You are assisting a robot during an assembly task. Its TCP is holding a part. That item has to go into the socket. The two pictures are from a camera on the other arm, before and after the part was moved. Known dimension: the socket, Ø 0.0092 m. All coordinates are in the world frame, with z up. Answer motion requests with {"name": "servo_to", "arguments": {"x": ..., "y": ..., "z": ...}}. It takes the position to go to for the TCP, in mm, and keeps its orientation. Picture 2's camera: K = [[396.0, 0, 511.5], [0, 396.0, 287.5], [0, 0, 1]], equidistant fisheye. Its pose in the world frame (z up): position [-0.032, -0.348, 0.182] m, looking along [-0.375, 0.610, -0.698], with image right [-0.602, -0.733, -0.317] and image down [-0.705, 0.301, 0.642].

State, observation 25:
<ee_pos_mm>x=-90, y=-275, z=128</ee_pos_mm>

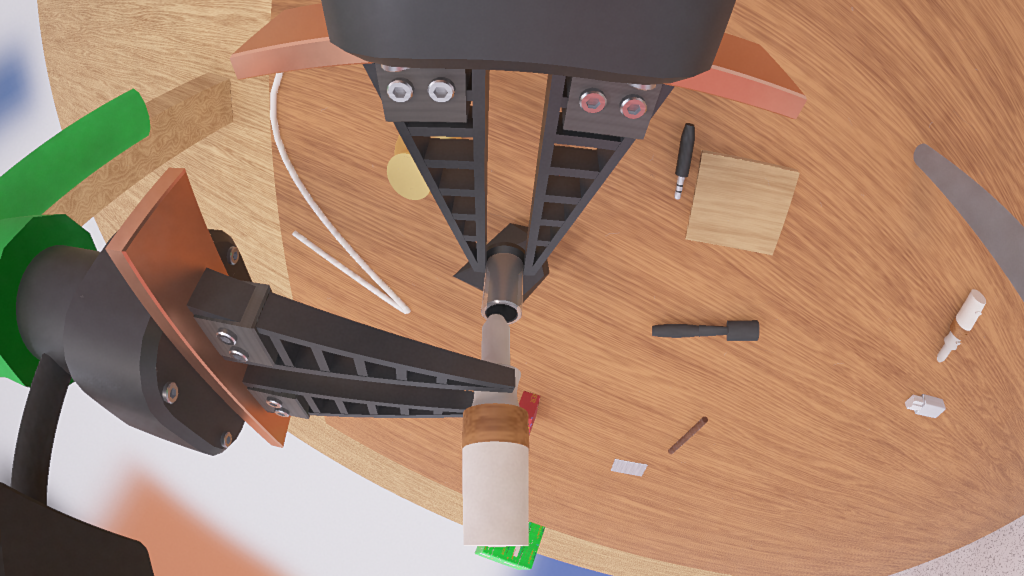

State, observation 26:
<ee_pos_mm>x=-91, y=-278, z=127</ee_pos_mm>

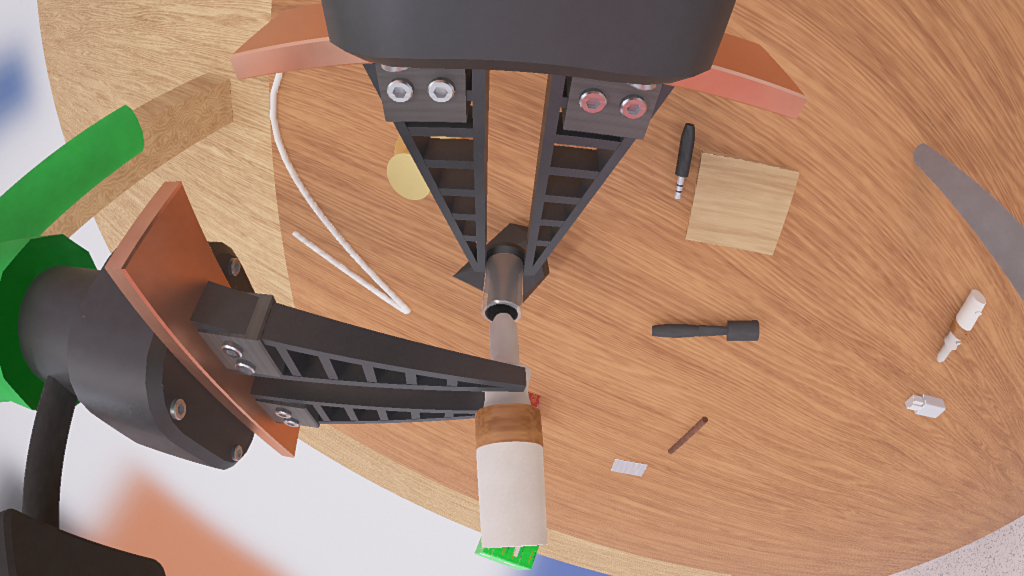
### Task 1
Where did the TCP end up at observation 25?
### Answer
x=-90, y=-275, z=128
